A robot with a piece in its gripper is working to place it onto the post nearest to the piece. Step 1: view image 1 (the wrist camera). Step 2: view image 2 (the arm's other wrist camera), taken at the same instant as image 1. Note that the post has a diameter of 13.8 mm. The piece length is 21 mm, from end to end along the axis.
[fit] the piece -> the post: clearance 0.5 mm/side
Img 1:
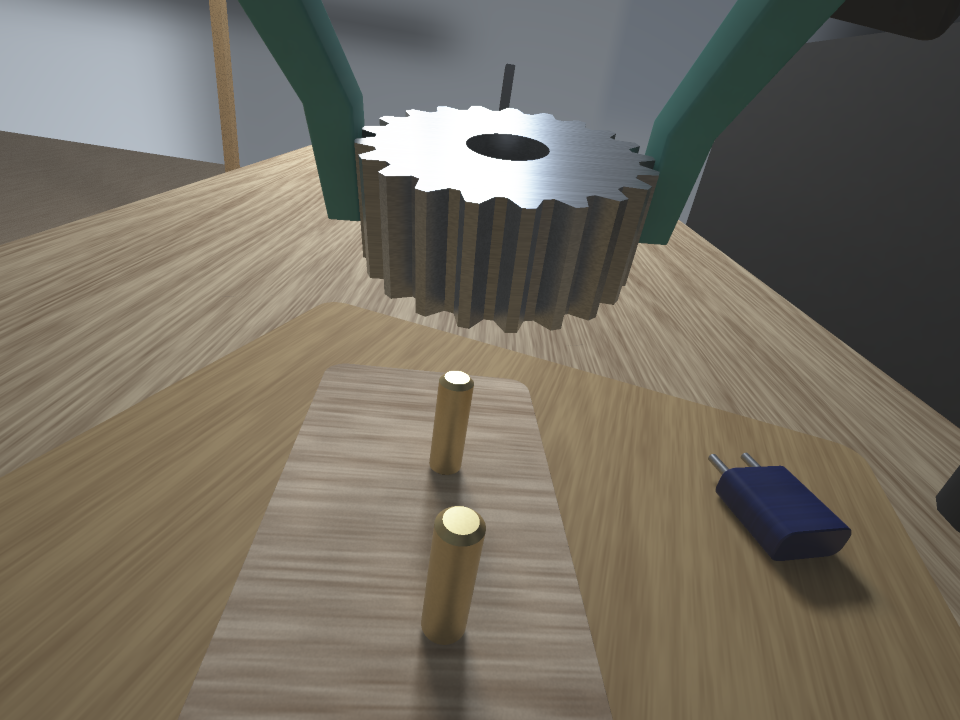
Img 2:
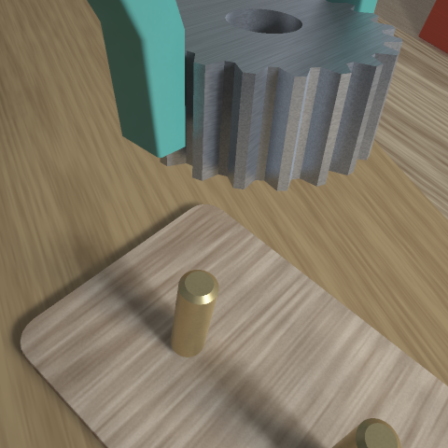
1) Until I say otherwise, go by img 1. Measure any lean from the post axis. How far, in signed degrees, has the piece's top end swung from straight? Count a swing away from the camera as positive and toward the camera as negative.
-11°
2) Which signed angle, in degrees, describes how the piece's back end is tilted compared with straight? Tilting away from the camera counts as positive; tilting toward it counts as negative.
-11°
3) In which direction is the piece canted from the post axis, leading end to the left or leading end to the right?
Right
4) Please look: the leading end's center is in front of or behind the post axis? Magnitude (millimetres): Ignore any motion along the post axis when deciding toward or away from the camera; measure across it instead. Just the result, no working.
Behind, 4.1 mm
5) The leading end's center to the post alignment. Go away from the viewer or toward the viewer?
Toward
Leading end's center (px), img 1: [495, 254]
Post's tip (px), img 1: [461, 520]
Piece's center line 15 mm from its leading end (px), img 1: [503, 181]
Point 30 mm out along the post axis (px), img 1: [476, 428]
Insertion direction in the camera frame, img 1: [-0.14, 0.87, 0.48]
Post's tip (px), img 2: [199, 283]
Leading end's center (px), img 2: [253, 120]
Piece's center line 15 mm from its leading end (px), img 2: [260, 53]
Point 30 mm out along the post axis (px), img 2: [211, 227]
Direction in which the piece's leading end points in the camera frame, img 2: [-0.08, 0.76, 0.64]
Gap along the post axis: 70.6 mm
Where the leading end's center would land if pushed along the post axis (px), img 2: [211, 288]
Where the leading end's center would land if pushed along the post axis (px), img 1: [455, 507]
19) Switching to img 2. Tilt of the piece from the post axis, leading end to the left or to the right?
Right
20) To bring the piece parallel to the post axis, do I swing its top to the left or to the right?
Right
